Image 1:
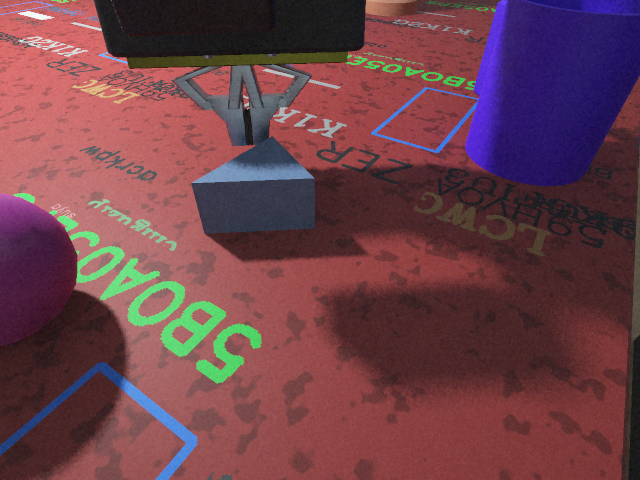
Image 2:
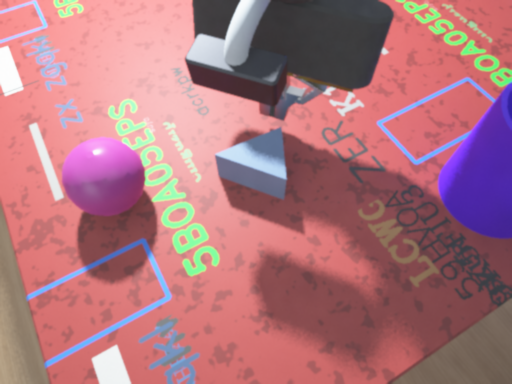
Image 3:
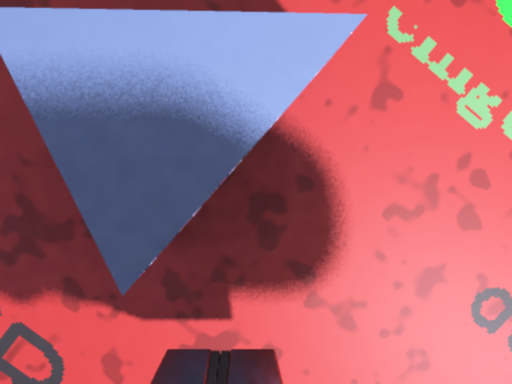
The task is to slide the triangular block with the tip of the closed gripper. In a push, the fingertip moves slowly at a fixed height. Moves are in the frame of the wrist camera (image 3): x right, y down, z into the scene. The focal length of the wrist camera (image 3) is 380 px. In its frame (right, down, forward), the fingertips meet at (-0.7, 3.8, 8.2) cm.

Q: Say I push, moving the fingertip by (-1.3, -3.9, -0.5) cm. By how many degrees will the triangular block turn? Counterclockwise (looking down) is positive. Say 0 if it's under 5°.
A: -23
